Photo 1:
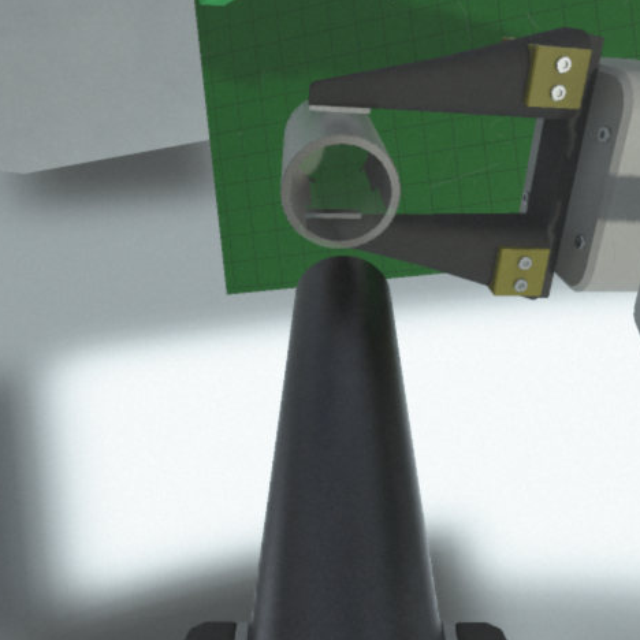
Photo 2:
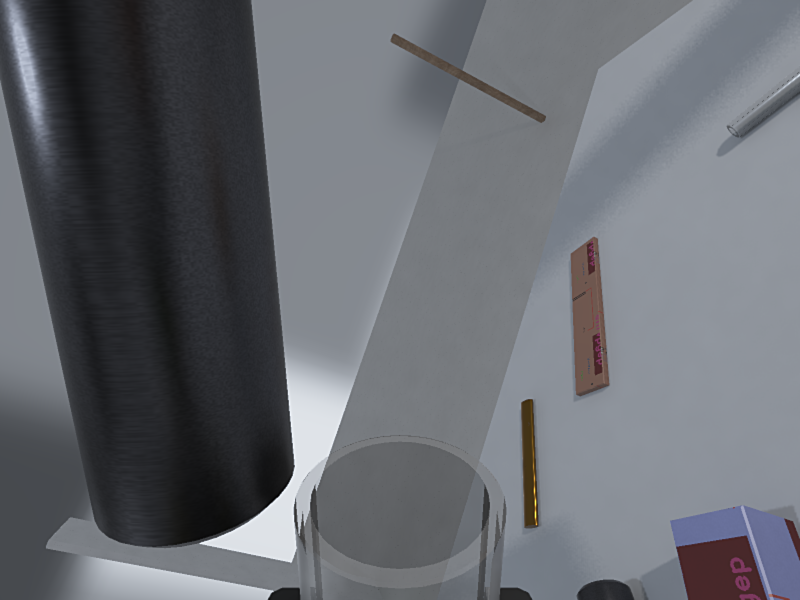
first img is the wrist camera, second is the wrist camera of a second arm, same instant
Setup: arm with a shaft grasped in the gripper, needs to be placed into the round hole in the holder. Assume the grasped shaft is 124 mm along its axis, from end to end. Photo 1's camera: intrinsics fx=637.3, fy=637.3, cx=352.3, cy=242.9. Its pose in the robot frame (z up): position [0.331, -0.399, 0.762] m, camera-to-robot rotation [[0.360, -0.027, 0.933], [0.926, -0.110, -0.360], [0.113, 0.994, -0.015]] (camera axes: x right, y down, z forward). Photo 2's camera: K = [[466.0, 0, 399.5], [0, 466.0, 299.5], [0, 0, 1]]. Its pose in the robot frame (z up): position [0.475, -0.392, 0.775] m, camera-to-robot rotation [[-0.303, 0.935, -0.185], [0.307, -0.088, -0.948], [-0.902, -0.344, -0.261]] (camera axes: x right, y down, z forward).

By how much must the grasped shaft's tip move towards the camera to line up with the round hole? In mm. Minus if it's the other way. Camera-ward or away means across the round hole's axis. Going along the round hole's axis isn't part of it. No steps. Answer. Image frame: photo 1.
29.1
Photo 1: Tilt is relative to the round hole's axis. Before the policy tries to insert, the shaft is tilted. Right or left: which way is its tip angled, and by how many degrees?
Right, 4.0 degrees
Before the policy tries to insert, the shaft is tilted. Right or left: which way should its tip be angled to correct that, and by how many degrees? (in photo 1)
Left, 4.0 degrees
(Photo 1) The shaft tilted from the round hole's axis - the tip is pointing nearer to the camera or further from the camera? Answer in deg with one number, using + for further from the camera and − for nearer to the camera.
-0.8
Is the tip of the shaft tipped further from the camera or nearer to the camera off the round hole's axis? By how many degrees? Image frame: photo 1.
0.8° nearer
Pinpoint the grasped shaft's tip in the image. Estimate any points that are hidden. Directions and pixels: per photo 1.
[343, 295]
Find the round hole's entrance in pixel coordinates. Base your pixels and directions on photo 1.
[341, 193]
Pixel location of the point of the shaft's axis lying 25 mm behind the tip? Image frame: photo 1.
[343, 344]
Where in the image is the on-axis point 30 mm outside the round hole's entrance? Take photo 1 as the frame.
[350, 235]
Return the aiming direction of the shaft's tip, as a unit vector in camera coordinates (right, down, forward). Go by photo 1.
[-0.02, -0.41, 0.91]
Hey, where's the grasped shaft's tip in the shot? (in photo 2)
[203, 489]
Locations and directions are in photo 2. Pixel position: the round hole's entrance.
[399, 493]
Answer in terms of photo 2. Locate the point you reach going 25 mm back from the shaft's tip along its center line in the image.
[179, 328]
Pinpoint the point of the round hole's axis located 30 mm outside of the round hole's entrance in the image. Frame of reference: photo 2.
[399, 310]
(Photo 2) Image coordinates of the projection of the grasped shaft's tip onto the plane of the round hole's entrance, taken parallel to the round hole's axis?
[205, 504]
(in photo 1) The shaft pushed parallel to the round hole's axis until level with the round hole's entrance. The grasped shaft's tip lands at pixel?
[342, 291]
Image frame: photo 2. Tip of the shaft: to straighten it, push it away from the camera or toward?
Away
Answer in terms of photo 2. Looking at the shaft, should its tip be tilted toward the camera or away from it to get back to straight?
away
